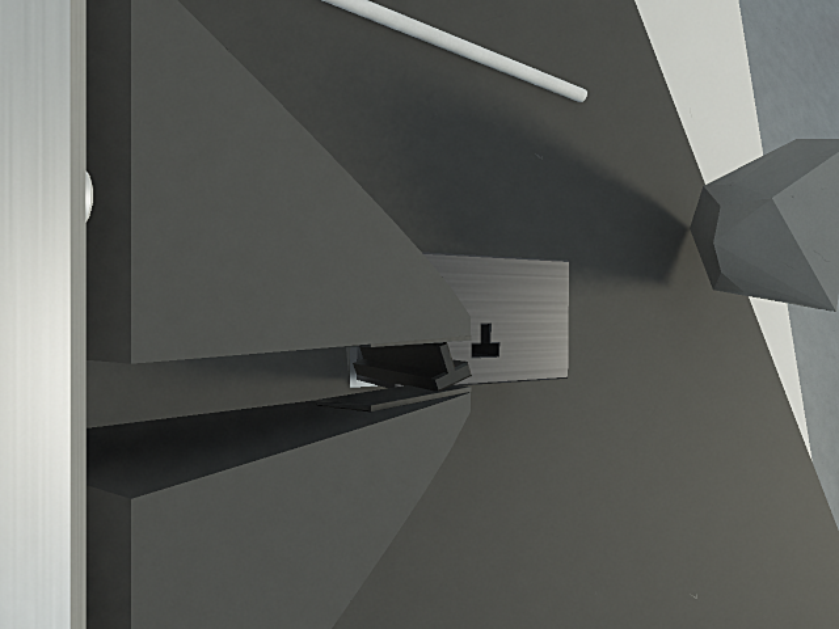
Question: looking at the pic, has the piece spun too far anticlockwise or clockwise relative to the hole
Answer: anticlockwise
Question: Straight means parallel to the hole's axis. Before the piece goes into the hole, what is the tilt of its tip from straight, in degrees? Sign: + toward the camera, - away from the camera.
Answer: -2°
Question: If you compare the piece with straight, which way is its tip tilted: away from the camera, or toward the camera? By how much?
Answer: Away from the camera, 2 degrees
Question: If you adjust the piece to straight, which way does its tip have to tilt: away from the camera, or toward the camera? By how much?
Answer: Toward the camera, 2 degrees
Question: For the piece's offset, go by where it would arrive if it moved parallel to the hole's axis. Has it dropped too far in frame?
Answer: Yes
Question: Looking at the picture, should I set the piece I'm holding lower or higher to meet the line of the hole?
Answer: higher
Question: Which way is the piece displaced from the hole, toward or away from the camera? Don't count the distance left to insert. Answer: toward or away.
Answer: toward
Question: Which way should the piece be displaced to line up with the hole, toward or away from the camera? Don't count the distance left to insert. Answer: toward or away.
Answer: away
